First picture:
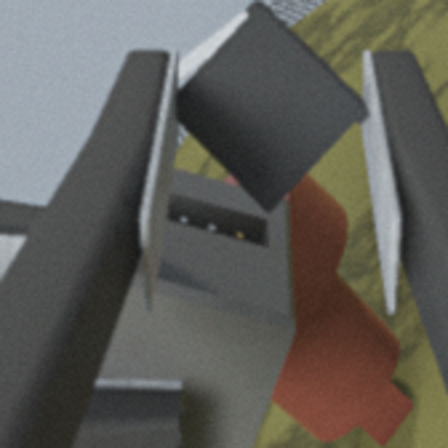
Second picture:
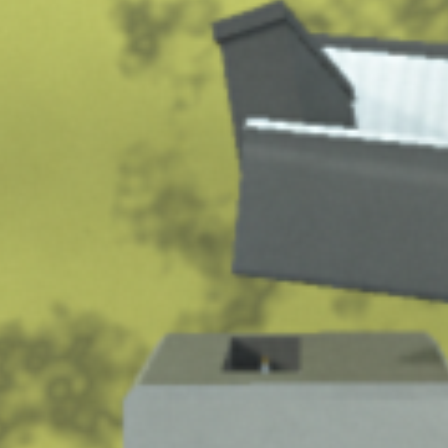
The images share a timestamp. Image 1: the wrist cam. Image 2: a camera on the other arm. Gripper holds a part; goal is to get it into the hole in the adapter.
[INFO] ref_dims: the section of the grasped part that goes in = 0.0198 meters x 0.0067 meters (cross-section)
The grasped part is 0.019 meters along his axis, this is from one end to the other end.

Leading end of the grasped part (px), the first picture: [219, 156]
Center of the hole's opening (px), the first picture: [201, 214]
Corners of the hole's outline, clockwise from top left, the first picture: [135, 182], [268, 219], [268, 248], [129, 209]
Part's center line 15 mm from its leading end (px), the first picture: [295, 75]
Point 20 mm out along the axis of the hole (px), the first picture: [243, 91]
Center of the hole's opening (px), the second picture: [263, 353]
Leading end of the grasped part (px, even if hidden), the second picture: [316, 226]
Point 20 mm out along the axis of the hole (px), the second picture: [262, 147]
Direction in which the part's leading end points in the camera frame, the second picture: [0.16, 0.92, -0.37]
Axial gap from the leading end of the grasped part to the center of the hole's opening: 12 mm
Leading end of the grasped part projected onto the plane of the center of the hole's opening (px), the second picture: [317, 354]
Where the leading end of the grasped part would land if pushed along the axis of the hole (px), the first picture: [192, 234]
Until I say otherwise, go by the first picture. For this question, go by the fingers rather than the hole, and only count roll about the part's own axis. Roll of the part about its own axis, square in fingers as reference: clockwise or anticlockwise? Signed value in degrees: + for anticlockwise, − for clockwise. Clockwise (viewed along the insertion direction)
-11
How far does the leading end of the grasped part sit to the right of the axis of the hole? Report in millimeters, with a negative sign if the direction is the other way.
0
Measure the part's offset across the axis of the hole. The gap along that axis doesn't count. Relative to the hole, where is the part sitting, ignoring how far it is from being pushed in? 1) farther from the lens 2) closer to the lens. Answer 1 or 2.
2
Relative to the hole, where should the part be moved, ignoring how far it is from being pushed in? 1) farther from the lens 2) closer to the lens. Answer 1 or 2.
1
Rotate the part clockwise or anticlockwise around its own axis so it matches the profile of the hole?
Anticlockwise
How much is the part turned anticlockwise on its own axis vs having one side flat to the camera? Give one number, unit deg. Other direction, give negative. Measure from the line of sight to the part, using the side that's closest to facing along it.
-2
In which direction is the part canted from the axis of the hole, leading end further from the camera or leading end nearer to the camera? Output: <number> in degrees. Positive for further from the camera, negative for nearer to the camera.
-13
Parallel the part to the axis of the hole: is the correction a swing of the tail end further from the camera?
No
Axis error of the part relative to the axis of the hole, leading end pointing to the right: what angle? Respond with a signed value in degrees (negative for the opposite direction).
-24
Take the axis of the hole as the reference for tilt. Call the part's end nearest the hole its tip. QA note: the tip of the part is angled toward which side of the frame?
Left
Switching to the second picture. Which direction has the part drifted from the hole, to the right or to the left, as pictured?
It has drifted to the right.
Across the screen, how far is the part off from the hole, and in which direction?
5 mm to the right
